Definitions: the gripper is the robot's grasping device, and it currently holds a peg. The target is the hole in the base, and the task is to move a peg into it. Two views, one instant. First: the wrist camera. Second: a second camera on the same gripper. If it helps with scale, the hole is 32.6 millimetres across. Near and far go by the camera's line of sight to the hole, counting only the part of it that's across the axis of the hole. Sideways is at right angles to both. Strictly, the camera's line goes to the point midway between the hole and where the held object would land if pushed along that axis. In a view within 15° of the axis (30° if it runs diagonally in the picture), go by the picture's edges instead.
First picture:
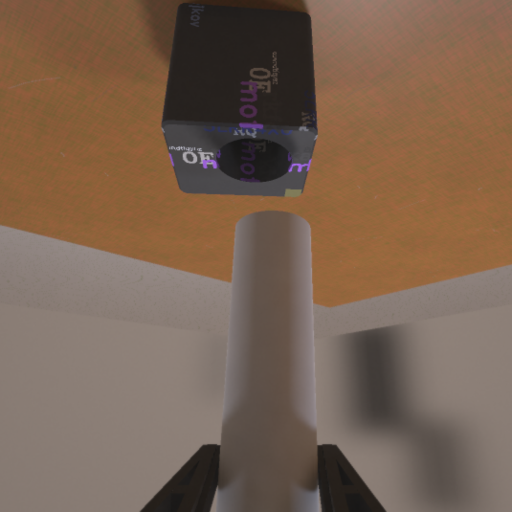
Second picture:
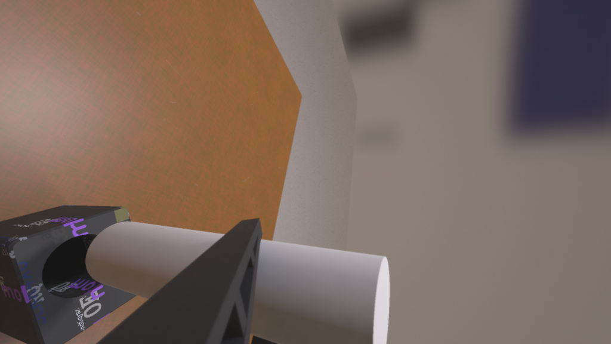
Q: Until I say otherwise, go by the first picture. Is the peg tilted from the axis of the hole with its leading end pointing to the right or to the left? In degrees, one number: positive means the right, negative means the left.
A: 1
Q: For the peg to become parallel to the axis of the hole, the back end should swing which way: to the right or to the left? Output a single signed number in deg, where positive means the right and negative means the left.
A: 1
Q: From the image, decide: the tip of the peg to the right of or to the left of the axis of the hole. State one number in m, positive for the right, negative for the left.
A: 0.0081
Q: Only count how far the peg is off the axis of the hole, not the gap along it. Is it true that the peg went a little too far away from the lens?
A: Yes
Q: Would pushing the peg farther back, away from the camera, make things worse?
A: Yes
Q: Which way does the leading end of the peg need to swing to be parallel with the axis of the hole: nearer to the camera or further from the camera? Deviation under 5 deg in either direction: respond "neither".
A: neither
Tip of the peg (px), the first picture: (273, 229)
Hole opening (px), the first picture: (254, 162)
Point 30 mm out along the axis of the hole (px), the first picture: (253, 225)
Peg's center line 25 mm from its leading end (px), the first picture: (271, 287)
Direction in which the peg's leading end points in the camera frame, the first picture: [0.00, -0.89, 0.46]
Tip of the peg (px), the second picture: (122, 251)
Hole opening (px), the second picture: (82, 264)
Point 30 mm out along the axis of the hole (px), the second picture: (118, 271)
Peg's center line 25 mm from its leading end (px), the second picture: (154, 259)
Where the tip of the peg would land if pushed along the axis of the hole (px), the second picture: (87, 247)
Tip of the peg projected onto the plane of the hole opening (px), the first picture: (272, 168)
